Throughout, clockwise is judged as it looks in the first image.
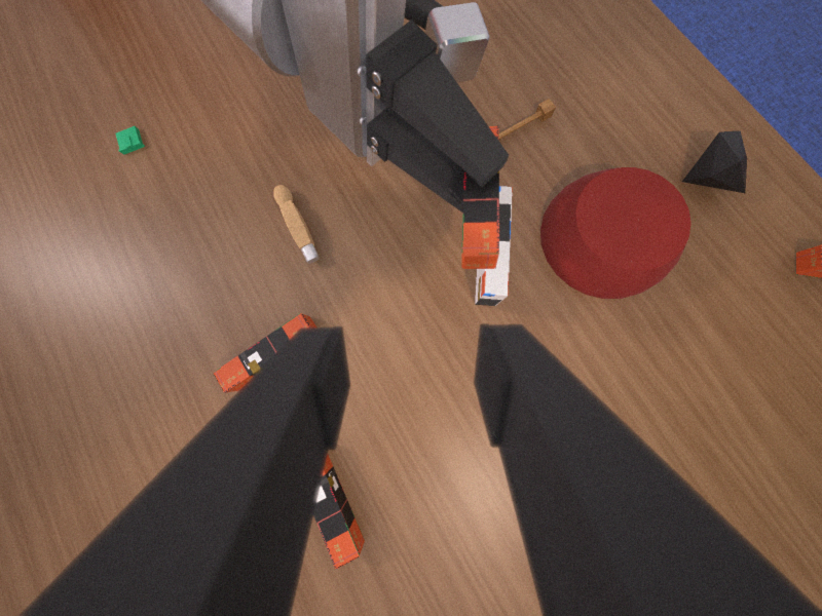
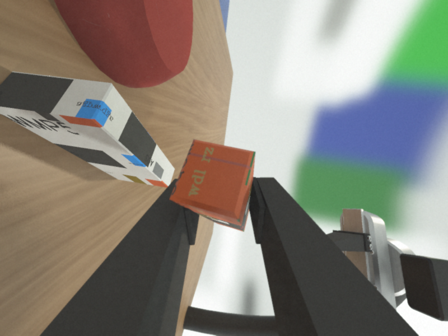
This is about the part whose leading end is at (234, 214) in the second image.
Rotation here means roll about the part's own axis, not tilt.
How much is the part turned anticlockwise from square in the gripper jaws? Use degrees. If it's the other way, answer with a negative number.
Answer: 17
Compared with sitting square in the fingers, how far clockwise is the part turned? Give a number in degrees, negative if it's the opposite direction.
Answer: -17
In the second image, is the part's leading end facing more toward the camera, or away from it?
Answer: Away
